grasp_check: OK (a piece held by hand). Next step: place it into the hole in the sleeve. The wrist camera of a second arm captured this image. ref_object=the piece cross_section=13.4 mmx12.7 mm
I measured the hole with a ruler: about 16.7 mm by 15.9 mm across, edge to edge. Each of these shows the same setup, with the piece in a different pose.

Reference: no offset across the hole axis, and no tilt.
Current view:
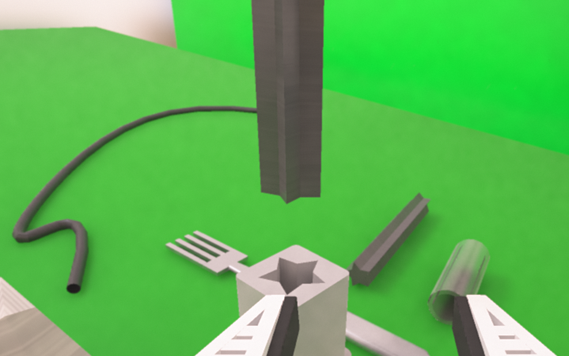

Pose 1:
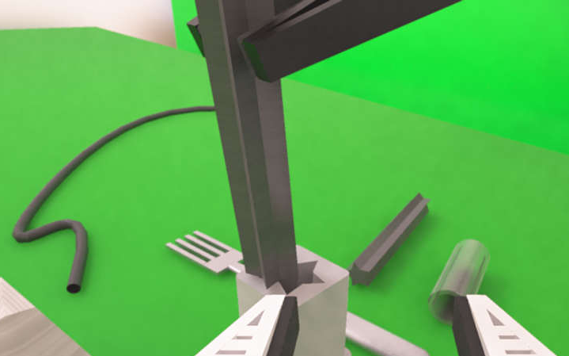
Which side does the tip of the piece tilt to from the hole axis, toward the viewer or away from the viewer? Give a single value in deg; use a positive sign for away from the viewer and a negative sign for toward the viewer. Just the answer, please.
8
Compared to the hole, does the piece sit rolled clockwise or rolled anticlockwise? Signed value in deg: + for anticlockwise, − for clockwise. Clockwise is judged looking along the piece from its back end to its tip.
-4
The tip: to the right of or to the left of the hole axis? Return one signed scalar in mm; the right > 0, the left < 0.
-4.6

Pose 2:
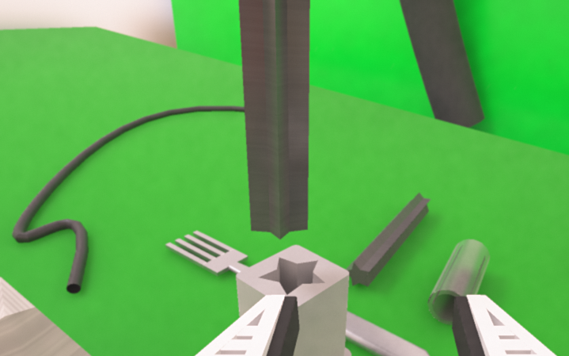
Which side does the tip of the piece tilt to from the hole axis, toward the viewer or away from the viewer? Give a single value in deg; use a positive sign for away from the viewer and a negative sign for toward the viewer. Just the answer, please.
-2
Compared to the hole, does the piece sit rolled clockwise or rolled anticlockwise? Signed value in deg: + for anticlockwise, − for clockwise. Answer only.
13
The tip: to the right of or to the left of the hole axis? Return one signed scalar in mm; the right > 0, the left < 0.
-3.2

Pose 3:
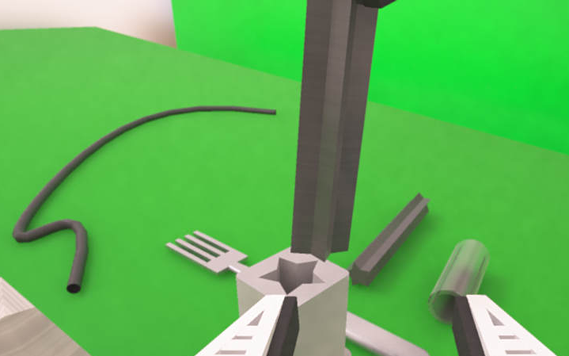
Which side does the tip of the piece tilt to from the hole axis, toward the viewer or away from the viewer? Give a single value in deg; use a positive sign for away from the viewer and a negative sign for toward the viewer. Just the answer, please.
-4
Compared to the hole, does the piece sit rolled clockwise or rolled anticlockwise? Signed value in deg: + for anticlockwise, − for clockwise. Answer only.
20
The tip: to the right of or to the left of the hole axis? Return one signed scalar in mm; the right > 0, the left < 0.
5.7

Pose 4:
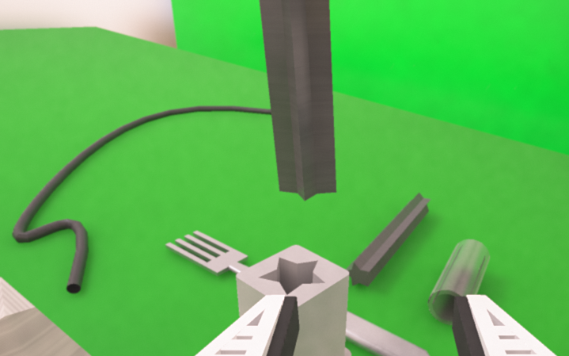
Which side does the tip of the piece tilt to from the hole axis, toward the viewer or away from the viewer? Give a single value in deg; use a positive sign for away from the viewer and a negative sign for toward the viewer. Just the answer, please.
0
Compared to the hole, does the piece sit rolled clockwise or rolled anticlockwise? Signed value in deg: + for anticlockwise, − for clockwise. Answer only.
0
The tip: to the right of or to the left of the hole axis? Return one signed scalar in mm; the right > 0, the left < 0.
3.8

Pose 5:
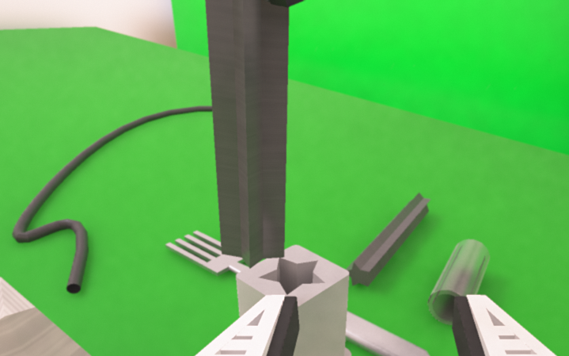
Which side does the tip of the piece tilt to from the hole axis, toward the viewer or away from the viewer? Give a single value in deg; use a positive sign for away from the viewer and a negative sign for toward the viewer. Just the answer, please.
2
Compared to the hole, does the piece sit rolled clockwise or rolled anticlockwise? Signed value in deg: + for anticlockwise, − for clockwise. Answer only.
7
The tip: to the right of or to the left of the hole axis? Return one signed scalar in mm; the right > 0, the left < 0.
-8.8
